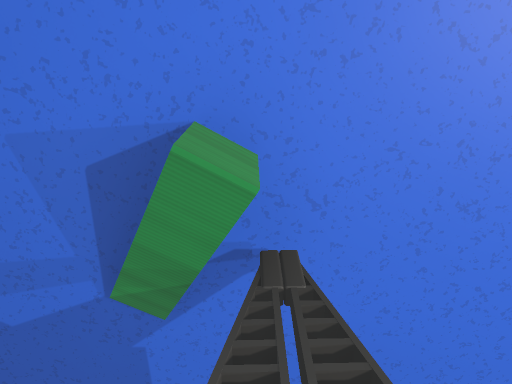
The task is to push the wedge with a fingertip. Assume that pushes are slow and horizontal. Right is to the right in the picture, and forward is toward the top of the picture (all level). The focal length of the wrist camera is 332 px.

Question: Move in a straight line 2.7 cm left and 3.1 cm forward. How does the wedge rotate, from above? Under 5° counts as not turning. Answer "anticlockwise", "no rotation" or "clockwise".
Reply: anticlockwise

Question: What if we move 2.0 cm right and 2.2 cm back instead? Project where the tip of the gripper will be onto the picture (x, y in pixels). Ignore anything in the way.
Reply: (322, 301)
